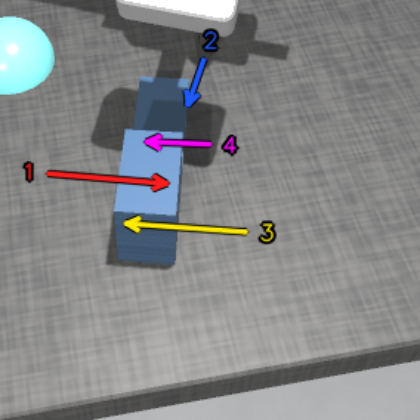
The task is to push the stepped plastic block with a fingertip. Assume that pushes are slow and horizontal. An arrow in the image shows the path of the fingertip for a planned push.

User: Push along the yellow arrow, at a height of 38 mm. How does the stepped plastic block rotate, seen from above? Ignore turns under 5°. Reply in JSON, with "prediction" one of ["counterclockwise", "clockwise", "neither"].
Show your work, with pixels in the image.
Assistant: The push goes from (245, 232) to (126, 223).
In the image, it goes mostly left.
The center of mass is at (152, 178). Projected to the push's height, it's at (152, 163).
The push's line passes below the center of mass.
Pushing left, below the center of mass, turns it clockwise.
Answer: {"prediction": "clockwise"}
